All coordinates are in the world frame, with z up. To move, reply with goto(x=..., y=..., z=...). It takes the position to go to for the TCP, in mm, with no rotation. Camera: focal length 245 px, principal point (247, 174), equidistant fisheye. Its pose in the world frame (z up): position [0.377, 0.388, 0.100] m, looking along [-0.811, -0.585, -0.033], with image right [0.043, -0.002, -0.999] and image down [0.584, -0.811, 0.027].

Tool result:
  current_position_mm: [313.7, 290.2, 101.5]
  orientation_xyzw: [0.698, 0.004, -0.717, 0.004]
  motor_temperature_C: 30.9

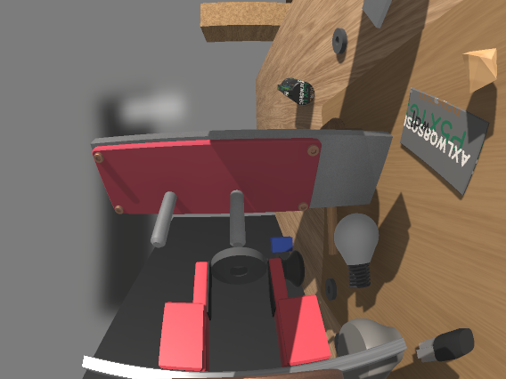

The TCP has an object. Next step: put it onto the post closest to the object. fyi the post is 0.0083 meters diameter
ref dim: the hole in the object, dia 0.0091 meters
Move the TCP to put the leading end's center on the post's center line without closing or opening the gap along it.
goto(x=313.7, y=290.1, z=101.7)
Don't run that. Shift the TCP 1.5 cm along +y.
goto(x=313.7, y=305.2, z=101.5)
